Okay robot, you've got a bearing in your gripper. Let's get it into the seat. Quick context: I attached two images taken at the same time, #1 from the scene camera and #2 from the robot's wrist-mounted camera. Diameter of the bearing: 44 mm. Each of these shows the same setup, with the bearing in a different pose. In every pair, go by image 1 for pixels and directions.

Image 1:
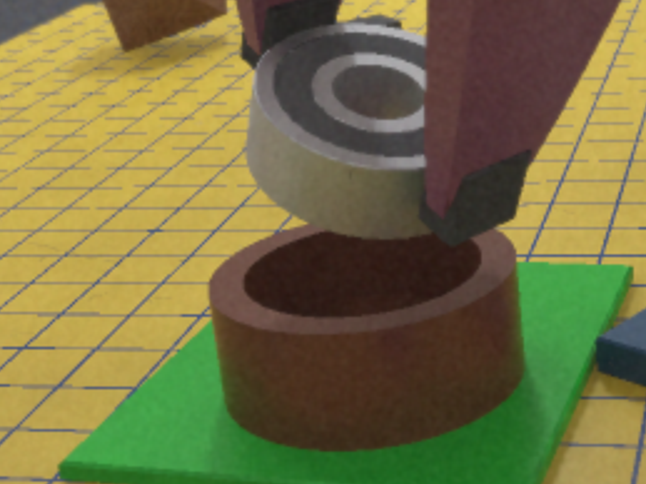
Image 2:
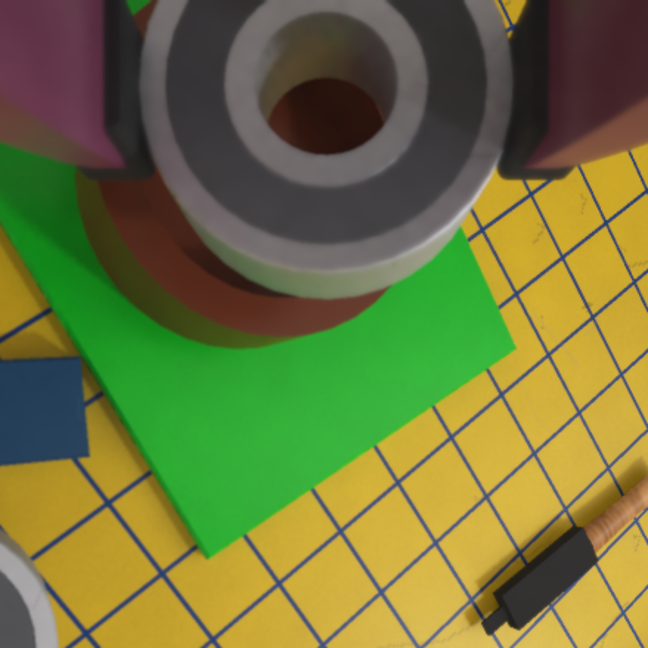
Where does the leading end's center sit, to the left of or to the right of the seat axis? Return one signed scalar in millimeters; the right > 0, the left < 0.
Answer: 2.9

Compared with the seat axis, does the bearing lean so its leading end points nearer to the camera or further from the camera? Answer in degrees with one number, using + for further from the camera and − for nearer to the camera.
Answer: 21.1

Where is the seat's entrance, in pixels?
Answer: [363, 266]

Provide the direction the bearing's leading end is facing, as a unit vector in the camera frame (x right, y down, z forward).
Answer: [-0.19, 0.80, 0.57]

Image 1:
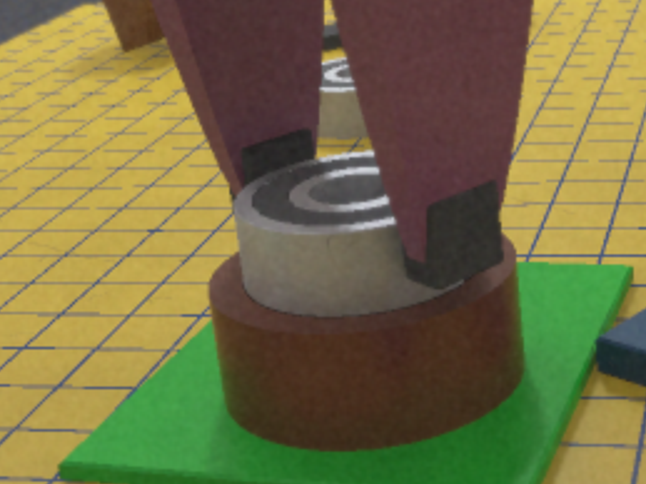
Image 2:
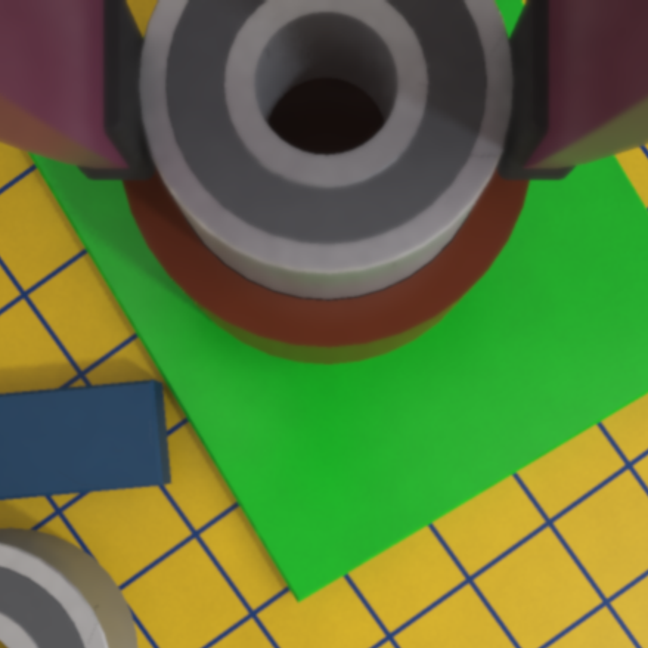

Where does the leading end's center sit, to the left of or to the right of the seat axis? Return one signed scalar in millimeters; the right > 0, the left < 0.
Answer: 0.0

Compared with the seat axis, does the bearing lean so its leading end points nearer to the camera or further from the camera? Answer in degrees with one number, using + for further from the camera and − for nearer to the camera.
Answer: 0.0

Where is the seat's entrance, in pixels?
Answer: [363, 266]

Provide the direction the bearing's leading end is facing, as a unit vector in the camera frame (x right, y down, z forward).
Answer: [0.08, 0.95, 0.29]

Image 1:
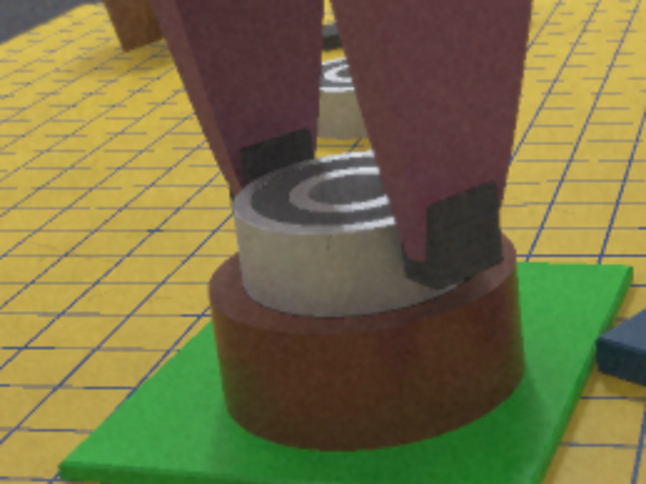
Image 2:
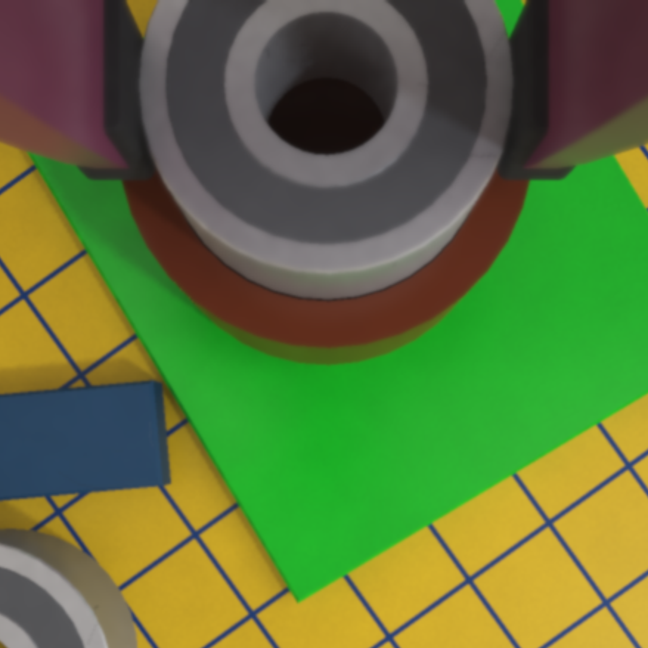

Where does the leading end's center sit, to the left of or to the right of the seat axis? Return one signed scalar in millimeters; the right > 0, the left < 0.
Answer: -0.1

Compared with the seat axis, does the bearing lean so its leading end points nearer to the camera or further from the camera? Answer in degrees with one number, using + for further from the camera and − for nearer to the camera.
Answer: 0.0

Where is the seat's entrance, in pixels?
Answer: [363, 266]

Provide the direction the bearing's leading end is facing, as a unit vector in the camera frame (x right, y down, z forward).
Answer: [0.08, 0.95, 0.29]

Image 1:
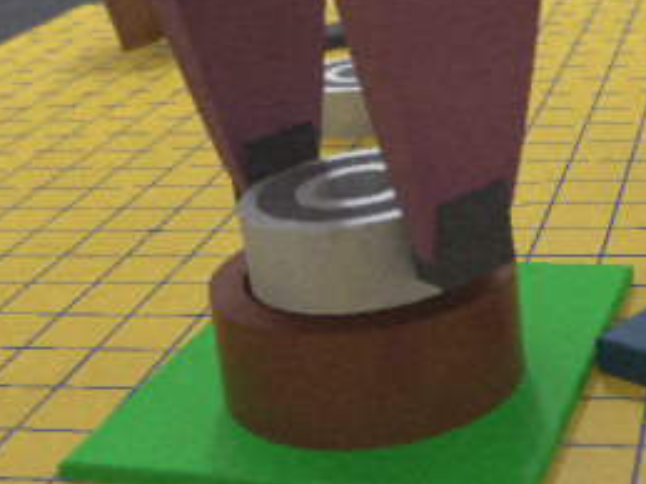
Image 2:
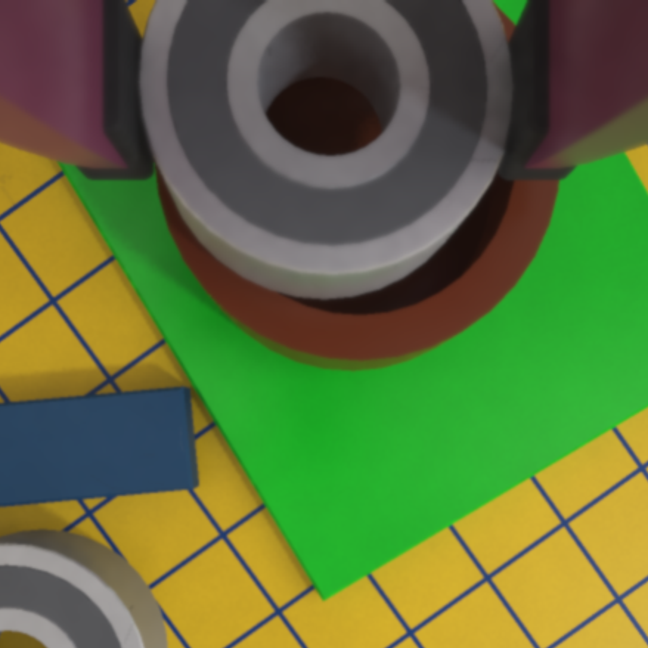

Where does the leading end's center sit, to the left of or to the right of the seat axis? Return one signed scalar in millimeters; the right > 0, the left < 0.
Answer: 1.7

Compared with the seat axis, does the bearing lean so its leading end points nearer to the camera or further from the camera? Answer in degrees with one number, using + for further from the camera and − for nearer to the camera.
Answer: -1.4

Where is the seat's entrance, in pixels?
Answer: [363, 266]

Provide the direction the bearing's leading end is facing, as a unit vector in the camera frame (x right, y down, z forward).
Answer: [0.13, 0.95, 0.27]

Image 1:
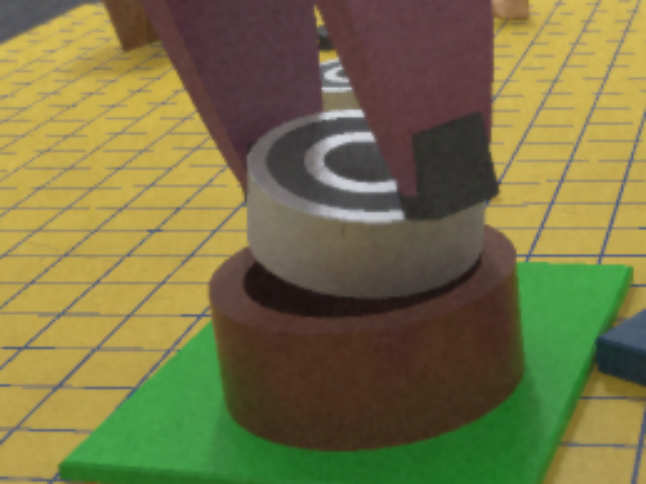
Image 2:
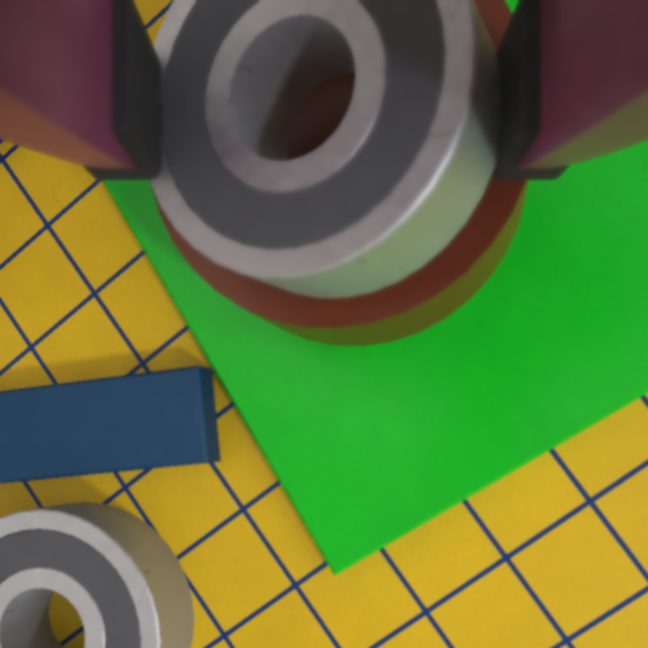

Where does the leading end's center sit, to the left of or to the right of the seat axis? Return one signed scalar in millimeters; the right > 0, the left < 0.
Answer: 1.3

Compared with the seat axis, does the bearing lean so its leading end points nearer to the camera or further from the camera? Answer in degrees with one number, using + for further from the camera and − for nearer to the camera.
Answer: 10.1

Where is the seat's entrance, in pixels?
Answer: [363, 266]

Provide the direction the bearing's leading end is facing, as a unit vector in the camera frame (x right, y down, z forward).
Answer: [-0.08, 0.90, 0.43]

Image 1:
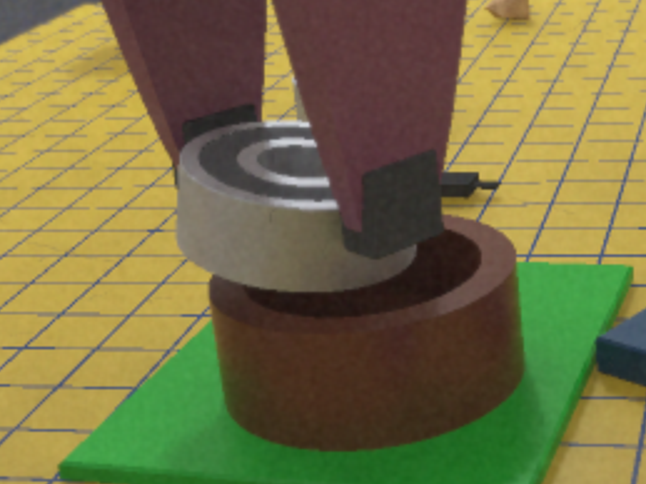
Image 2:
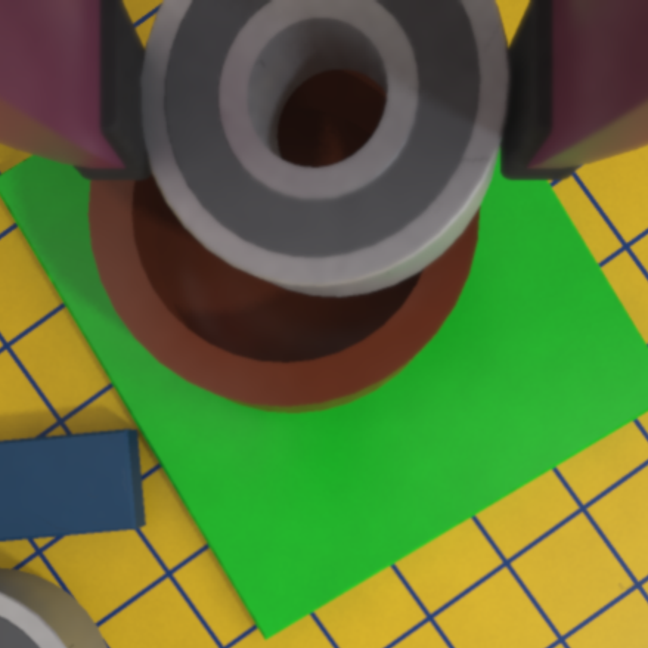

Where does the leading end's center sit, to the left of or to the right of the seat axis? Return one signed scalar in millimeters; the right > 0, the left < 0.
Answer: -11.3

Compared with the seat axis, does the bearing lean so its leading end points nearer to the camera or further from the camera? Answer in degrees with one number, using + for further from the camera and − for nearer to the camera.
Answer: 3.7

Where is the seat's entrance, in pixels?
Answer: [363, 266]

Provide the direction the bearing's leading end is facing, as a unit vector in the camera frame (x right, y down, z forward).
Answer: [-0.11, 0.94, 0.32]
